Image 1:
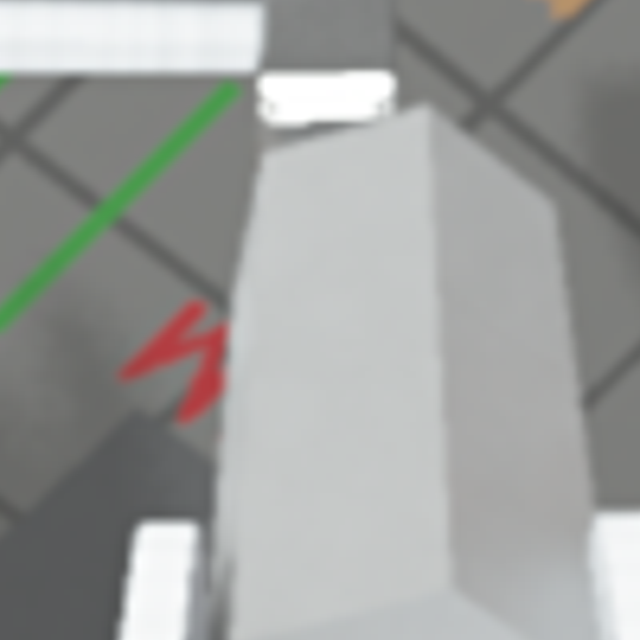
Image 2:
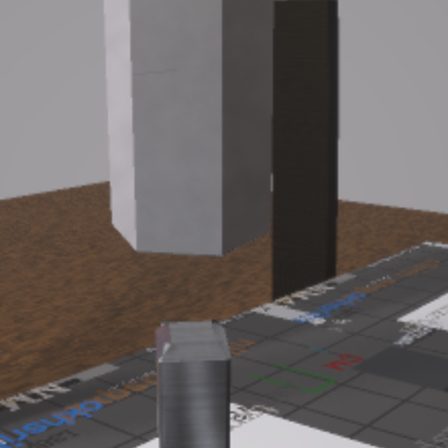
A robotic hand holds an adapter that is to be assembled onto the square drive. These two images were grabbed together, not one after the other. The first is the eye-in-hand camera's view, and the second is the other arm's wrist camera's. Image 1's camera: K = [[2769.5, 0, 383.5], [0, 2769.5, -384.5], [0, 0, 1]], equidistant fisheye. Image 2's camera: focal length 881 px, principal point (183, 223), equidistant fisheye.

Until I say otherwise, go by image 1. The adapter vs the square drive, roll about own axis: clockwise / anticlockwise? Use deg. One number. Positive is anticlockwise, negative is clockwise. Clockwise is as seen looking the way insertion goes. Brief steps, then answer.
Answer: Across its leading end, its midline runs from (249, 224) to (534, 273)
Matched to the square drive, that would run from (246, 252) to (538, 246)
So it's rolled about 13° clockwise
Final answer: -13
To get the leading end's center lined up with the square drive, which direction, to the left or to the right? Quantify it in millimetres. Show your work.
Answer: Leading end at (392, 249), square drive at (327, 155)
Gap along the axis ≈ 12.8 mm
Pushed straight on, it lands at (390, 156)
Its miss has a component of 63.3 px to the right
Scale that way ≈ 15.07 px/mm
Offset = 63.3 / 15.07 = 4.2 mm
Final answer: 4.2 mm left
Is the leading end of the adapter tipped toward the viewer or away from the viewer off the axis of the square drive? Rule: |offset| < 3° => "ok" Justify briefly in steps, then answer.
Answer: If it were straight, the adapter would be seen about 29° from end-on
It's seen about 29° from end-on
Its rear end leans 29 - 29 = 0°
Final answer: ok
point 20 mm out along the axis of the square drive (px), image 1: (323, 306)
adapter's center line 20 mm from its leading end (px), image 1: (396, 422)
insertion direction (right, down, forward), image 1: [-0.01, -0.28, 0.96]
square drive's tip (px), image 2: (191, 331)
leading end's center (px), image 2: (190, 229)
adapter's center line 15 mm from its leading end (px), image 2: (188, 117)
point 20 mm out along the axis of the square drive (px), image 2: (190, 186)
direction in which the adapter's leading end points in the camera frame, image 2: [0.01, 0.94, 0.35]
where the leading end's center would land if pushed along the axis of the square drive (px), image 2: (190, 317)
